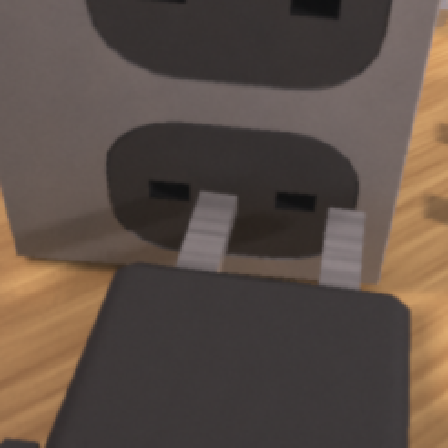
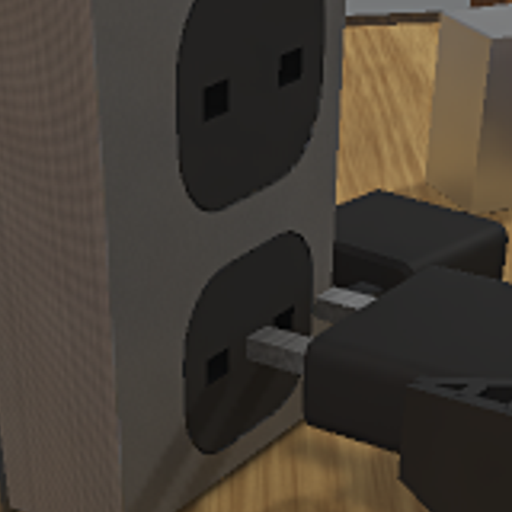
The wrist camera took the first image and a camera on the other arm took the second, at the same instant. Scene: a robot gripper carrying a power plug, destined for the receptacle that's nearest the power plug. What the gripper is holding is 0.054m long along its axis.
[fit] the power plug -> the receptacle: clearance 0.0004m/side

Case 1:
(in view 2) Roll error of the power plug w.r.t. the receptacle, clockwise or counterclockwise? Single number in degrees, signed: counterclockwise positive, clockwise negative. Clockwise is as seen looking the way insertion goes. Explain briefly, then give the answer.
Across its tip, its midline runs from [288, 331] to [289, 310]
Matched to the receptacle, that would run from [288, 331] to [289, 310]
So it's rolled about 0°
Answer: 0
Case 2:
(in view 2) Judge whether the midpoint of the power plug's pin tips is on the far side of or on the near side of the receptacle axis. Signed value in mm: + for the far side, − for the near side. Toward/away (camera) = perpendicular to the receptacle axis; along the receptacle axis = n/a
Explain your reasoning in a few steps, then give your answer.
View 2: tip at [289, 321], receptacle at [251, 344]
View 1: tip at [282, 207], receptacle at [232, 196]
Let g be the gap along the axis, d the offset away from view 2's camera, and s the offset downward in view 2
s ≈ -5.6 mm
In view 2 it looks 5.8 mm out along the axis: 0.86 g + 0.5 d + 0.01 s = 5.8
In view 1 it looks 8.7 mm across the axis (right is positive): 0.94 d - 0.34 s = 8.7
Solving: g = 2.6 mm, d = 7.2 mm
Answer: 7.2
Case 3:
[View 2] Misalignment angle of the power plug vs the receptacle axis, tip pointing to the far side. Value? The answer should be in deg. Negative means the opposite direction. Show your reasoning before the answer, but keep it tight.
If it were straight, the power plug would be seen about 61° from end-on
It's seen about 59° from end-on
Its rear end leans 61 - 59 = 2° to the near side, so its tip points to the far side
Answer: 2
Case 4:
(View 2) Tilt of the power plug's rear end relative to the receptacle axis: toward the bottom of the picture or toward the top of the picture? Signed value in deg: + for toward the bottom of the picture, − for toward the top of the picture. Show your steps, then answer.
Tip at [289, 321]
30 mm back along its center line: [428, 358]
If it were straight, that would be at [432, 356]
The difference has a component of 3.8 px toward the bottom of the picture
At about 6.03 px/mm, that's 3.8 / 6.03 = 0.6 mm
Its rear end leans asin(0.6 / 30) = 1° that way, so its tip points toward the top of the picture
Answer: 1
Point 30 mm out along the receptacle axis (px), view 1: [192, 381]
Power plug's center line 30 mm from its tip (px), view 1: [244, 398]
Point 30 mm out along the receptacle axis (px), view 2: [394, 381]
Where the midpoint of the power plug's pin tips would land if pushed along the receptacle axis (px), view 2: [277, 318]
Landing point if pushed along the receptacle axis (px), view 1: [284, 194]
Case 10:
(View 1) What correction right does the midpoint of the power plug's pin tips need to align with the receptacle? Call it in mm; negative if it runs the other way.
-8.8
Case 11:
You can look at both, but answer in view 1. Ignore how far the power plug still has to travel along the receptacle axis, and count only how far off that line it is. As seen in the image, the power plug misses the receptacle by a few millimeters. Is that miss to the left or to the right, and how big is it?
To the right, 8.8 mm
